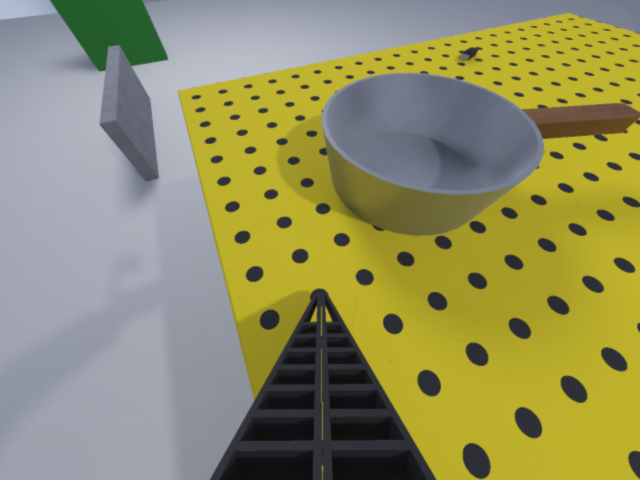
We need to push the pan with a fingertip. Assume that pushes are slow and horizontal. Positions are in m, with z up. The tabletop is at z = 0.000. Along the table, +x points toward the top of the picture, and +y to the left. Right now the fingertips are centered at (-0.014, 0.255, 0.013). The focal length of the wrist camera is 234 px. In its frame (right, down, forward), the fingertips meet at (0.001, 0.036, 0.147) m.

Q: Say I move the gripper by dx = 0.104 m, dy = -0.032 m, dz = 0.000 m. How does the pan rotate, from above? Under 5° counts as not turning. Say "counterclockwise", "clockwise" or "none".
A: clockwise

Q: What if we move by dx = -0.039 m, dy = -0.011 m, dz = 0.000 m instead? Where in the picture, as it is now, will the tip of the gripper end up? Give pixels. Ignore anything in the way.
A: (342, 369)

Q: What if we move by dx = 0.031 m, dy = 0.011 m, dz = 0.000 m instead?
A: (305, 255)
